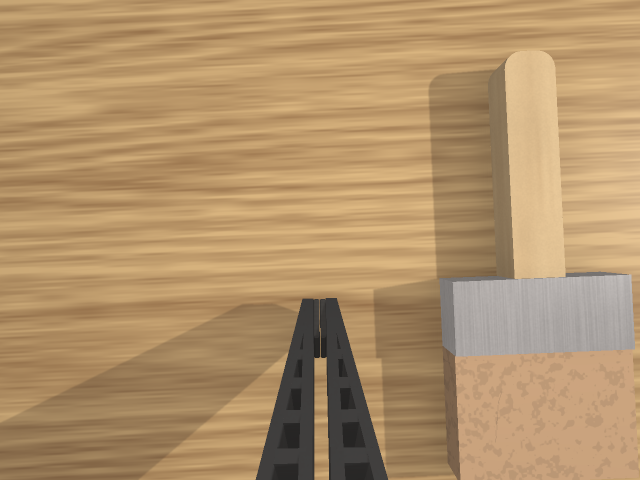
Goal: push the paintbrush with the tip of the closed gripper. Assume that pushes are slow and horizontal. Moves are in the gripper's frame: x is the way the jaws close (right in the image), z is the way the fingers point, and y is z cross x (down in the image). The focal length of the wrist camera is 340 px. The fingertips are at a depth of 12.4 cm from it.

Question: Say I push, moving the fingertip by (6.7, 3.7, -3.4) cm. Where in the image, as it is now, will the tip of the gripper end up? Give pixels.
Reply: (506, 446)

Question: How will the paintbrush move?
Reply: It slides, and turns counterclockwise by about 20° (seen from above).

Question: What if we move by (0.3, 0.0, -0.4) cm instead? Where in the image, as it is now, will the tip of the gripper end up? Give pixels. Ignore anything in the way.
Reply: (327, 319)
